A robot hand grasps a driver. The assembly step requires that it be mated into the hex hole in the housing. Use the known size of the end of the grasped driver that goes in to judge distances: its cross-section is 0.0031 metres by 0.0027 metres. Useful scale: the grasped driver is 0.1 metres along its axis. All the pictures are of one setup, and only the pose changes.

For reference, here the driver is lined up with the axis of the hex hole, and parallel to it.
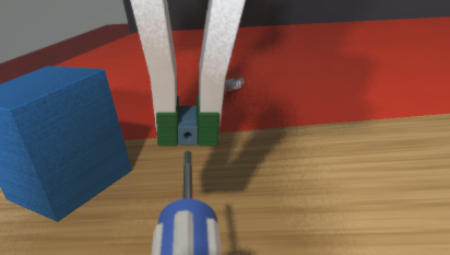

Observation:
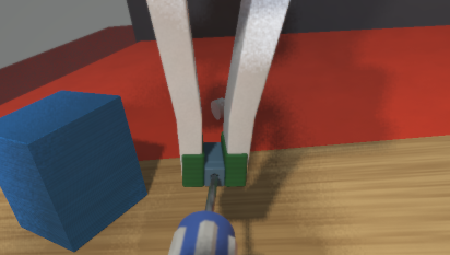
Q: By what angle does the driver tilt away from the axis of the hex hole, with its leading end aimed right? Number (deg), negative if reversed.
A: 6

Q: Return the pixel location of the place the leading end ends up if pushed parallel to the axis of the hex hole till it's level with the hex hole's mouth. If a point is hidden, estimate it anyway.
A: (214, 174)

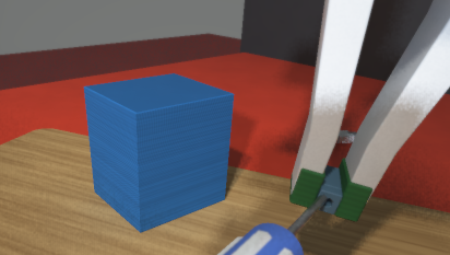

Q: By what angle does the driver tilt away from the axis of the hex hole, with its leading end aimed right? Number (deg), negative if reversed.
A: 19

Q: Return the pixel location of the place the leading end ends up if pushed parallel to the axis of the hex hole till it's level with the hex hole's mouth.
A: (323, 197)

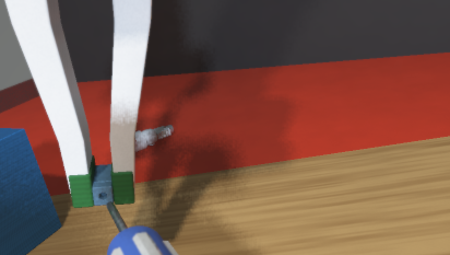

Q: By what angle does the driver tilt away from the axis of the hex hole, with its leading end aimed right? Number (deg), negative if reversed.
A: -11

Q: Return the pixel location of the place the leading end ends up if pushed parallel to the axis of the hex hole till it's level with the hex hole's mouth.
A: (110, 193)
